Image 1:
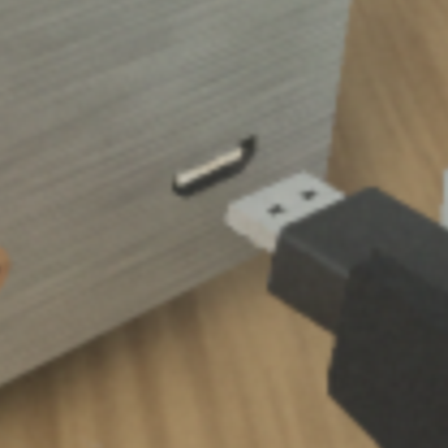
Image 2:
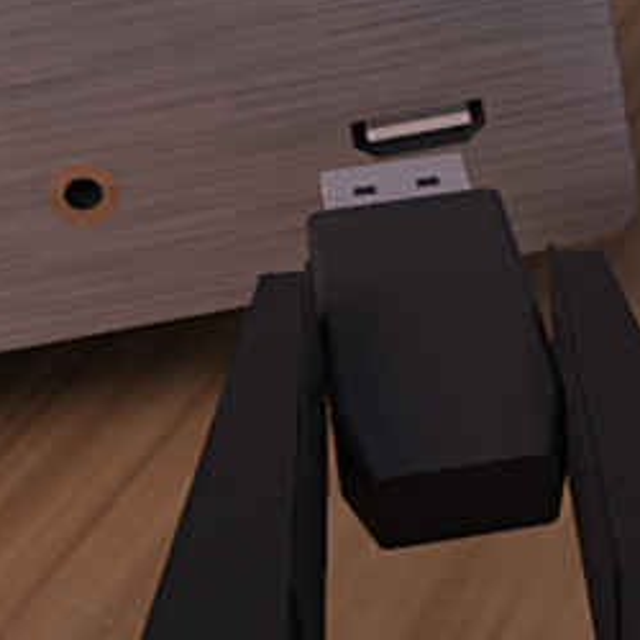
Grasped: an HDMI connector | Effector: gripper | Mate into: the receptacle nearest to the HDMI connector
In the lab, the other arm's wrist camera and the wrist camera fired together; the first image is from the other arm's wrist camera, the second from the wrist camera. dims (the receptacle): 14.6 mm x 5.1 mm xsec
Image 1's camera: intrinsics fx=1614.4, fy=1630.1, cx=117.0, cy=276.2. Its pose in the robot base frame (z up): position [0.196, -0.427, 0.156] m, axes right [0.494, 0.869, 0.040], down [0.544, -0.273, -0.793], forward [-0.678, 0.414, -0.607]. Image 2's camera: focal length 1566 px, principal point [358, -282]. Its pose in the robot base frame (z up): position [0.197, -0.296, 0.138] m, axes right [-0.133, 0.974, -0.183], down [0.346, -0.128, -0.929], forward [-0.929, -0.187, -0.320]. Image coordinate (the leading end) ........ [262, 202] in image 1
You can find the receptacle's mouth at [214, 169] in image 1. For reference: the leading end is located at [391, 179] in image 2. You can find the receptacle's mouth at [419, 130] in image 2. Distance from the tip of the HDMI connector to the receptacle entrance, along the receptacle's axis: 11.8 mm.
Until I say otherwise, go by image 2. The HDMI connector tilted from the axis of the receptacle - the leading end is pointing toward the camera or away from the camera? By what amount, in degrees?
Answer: Toward, 1 degree

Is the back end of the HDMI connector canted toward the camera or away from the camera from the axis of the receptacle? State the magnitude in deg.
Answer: Away, 1 degree

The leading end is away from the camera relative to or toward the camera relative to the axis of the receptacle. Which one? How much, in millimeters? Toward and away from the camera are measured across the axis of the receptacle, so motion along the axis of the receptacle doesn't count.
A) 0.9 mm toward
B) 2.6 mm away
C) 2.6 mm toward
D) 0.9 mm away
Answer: C

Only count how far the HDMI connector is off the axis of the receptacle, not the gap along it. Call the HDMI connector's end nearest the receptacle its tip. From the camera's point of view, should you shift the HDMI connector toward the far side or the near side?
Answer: The far side

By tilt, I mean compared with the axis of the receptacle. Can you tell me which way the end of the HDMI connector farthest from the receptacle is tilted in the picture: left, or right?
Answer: Right

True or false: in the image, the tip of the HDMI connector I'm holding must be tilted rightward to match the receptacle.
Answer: True

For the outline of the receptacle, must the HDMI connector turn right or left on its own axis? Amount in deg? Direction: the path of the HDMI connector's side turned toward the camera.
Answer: Left, 6 degrees

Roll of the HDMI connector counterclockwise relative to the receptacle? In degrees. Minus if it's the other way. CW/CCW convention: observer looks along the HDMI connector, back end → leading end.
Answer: -6
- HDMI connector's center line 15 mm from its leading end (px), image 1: [357, 260]
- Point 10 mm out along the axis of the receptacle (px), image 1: [269, 205]
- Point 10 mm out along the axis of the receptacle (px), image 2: [427, 186]
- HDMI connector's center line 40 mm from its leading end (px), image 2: [465, 493]
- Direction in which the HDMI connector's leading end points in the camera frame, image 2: [-0.12, -0.32, 0.94]
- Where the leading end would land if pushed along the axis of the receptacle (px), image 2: [384, 113]
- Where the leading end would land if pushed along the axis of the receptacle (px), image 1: [197, 159]

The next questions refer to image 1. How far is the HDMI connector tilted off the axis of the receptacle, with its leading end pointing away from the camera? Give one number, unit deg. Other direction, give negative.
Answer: -4

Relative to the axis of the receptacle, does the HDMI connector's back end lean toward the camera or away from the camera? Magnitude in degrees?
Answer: Away, 4 degrees
